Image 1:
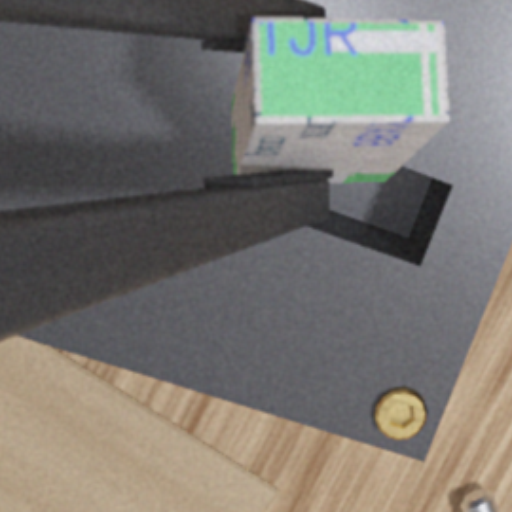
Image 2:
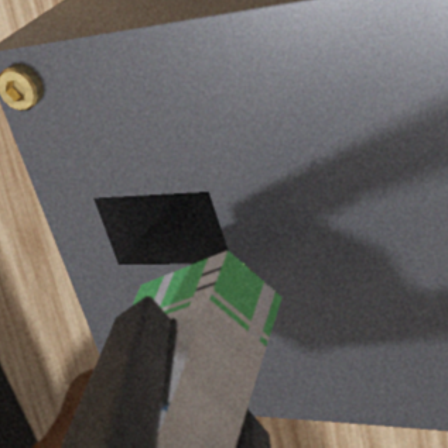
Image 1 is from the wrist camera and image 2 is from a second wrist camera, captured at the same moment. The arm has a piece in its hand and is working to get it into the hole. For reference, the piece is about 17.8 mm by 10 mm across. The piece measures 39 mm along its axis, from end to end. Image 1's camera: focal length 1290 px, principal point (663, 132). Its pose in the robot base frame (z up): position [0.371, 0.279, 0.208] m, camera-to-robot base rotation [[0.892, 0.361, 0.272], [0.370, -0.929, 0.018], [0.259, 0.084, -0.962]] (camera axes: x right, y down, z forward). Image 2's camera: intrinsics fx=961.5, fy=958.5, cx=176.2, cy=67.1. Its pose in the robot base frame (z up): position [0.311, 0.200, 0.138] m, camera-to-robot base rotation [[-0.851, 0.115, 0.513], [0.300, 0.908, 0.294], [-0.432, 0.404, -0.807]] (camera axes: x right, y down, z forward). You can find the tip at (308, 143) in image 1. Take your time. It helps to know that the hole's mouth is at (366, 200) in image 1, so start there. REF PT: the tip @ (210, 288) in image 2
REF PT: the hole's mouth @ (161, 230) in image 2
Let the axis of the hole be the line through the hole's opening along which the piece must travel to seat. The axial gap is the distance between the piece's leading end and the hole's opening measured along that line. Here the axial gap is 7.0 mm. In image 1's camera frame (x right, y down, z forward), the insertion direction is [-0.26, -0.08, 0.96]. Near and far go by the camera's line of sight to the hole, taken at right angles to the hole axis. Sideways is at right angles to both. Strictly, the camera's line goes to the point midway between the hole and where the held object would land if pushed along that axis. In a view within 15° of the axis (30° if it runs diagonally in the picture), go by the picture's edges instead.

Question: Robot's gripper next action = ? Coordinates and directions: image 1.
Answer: Swing the piece's tail end 7 degrees left and 15 degrees down in the image, pivoting on its tip. Twist it 22 degrees clockwise, as seen from its tail end. Move the piece 7.0 mm right and 8.1 mm down in the image. Then push it straight in.
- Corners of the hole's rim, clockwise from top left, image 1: (310, 131), (453, 185), (420, 266), (276, 216)
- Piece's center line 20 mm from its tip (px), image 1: (328, 110)
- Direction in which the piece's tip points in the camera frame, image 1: [-0.36, 0.19, 0.91]
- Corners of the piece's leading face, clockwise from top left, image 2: (147, 283), (228, 251), (277, 293), (193, 321)
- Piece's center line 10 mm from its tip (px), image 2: (185, 352)
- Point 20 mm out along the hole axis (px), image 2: (90, 316)
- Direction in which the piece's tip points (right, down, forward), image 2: [0.33, -0.65, 0.68]
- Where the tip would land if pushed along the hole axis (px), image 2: (230, 258)
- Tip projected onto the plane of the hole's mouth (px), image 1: (309, 138)
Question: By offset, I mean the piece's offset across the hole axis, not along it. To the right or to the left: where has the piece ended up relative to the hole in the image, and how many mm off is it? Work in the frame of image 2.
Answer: To the right, 10.0 mm
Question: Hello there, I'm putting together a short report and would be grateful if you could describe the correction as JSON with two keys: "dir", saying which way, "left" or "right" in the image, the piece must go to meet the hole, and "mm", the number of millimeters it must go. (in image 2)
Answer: {"dir": "left", "mm": 10.0}
